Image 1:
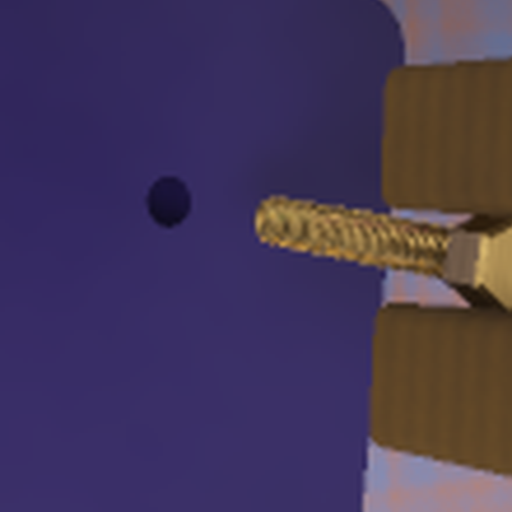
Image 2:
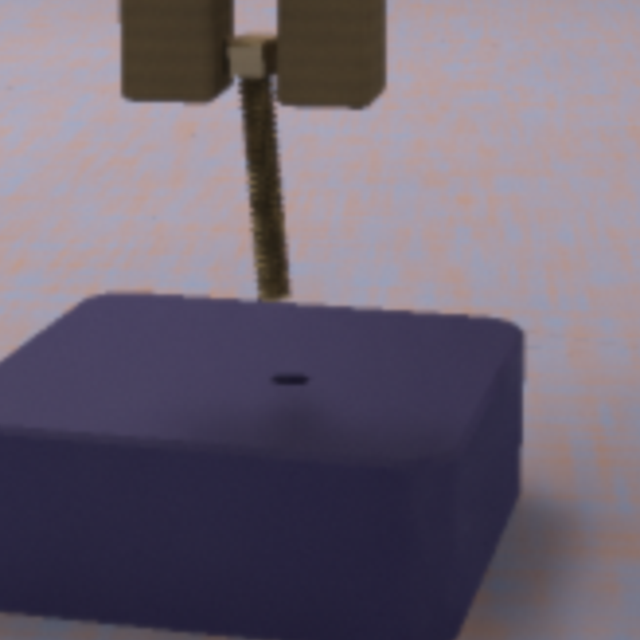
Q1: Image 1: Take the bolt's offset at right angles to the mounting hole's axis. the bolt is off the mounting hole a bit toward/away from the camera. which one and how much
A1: away, 3.8 mm
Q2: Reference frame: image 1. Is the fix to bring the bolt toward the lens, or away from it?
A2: Toward the lens, 3.8 mm.
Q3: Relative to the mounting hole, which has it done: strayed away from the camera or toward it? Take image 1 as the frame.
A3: away
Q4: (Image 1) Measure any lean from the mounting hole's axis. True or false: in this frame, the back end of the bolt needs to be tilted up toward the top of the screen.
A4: True
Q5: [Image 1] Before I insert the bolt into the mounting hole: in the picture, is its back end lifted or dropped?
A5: Dropped
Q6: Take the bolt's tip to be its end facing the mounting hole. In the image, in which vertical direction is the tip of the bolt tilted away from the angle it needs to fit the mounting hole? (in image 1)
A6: Up
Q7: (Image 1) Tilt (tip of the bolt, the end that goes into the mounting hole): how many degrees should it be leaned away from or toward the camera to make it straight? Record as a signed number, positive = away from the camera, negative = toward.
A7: 2°
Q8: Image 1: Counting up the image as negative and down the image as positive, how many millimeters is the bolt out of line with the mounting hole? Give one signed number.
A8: +1.2 mm
